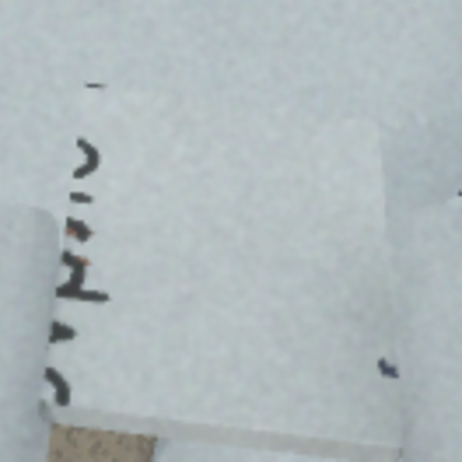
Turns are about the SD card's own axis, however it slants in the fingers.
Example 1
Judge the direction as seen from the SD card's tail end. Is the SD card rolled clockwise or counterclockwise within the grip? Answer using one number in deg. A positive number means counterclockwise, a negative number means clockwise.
-8.4
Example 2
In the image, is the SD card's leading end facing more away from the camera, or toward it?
Away
